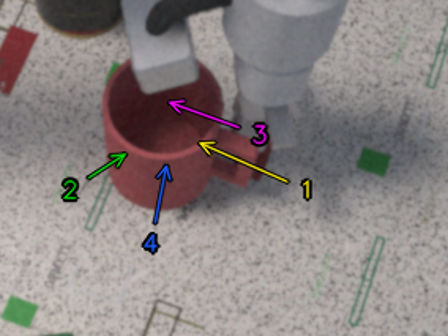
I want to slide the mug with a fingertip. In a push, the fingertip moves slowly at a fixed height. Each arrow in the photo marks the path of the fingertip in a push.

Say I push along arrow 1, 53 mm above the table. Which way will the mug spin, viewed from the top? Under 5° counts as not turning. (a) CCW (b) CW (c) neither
c
